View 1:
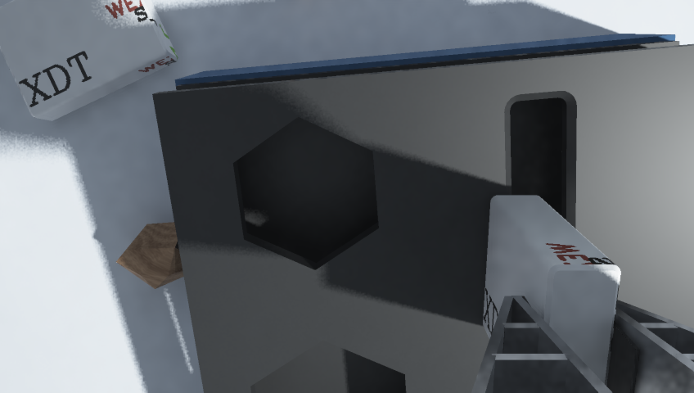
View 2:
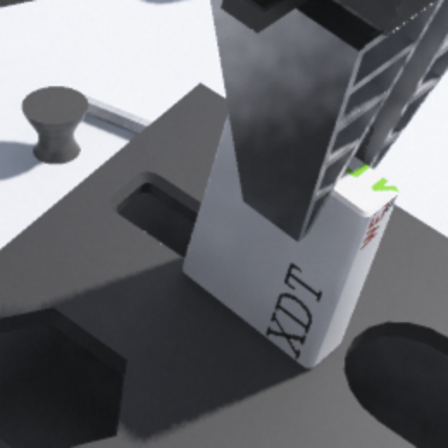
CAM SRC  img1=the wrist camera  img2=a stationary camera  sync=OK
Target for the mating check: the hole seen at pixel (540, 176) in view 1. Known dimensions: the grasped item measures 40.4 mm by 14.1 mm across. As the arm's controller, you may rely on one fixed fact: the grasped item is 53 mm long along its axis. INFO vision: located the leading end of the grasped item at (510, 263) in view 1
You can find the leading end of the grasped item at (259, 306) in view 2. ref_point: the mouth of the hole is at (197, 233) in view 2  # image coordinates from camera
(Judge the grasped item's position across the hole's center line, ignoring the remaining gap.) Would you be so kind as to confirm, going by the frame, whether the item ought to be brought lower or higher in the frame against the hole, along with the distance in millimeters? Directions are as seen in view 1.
Higher, 25.3 mm

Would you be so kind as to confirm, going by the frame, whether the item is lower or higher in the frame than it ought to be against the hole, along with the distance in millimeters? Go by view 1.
Lower, 25.3 mm

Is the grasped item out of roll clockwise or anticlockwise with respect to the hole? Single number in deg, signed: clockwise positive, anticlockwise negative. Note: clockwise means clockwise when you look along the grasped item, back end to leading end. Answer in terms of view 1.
+5

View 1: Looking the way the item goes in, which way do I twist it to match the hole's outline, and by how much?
Counterclockwise, 5°

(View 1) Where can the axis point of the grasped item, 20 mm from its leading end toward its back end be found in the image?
(530, 292)

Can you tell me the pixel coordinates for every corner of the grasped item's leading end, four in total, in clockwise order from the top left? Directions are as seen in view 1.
(493, 197), (537, 197), (527, 324), (485, 324)

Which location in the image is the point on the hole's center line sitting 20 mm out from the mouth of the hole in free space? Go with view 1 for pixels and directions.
(565, 195)

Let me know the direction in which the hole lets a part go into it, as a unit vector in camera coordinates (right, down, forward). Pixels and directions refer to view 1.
[0.00, -0.27, 0.96]

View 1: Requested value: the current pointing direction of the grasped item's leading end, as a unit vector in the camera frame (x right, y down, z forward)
[0.00, -0.27, 0.96]

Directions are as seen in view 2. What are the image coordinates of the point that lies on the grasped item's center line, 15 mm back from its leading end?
(274, 264)

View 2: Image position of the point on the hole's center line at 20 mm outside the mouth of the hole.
(214, 177)

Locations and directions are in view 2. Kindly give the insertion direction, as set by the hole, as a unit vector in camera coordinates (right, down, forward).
[-0.16, 0.78, 0.61]

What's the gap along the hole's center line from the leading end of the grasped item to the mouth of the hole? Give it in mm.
0.1 mm

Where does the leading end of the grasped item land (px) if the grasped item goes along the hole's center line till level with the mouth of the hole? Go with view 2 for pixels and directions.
(259, 307)

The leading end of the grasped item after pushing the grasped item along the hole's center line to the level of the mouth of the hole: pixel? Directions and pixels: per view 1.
(510, 262)

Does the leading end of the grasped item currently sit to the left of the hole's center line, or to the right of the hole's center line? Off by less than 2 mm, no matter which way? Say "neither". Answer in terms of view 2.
right

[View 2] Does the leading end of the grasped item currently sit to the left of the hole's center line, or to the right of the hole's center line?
right
